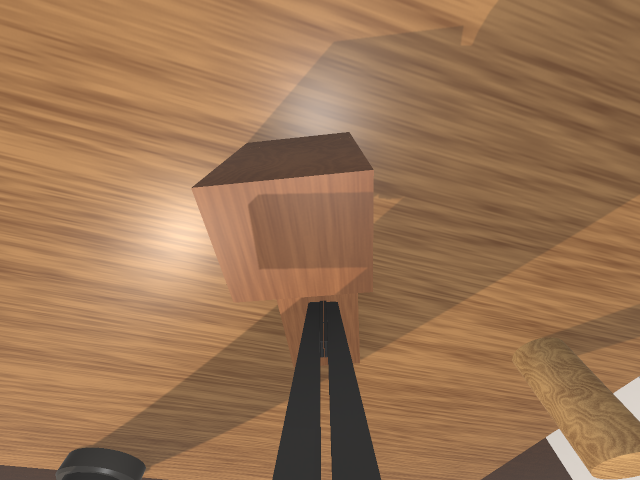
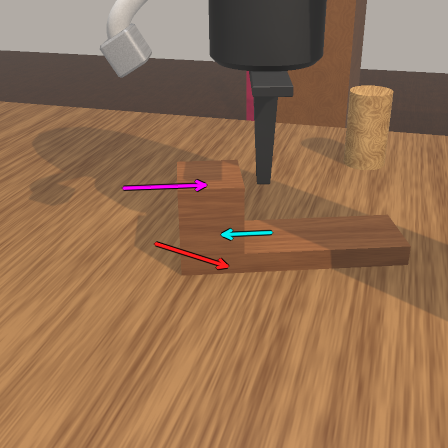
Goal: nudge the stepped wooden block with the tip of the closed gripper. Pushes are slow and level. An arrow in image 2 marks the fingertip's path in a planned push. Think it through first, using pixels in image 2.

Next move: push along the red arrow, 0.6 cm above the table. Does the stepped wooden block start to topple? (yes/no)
Center of mass: (253, 226)
Path: (156, 243) to (226, 266)
The push is 0.6 cm up, and the edge of the base is 4.9 cm past the center of mass.
Tipping takes table friction over about 8.2, and most tables have less.
Answer: no
